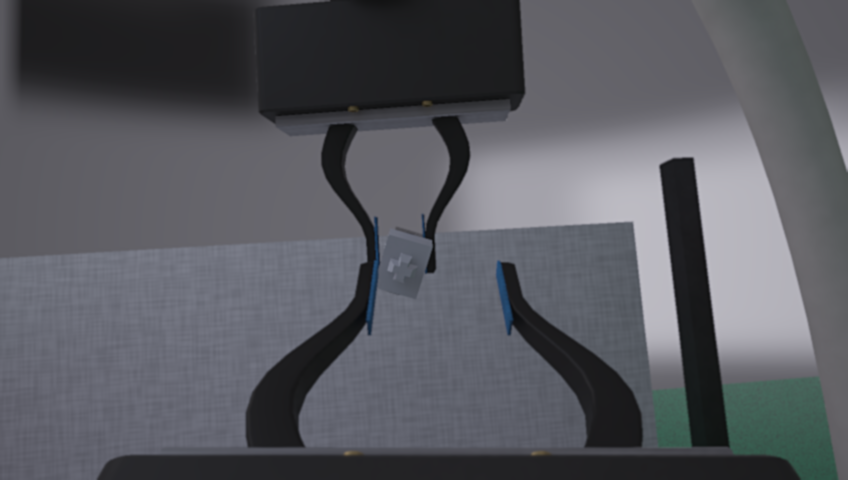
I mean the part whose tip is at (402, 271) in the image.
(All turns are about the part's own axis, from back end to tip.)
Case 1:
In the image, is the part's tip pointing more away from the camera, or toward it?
toward
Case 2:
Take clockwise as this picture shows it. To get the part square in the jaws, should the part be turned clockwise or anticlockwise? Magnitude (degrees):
21° anticlockwise
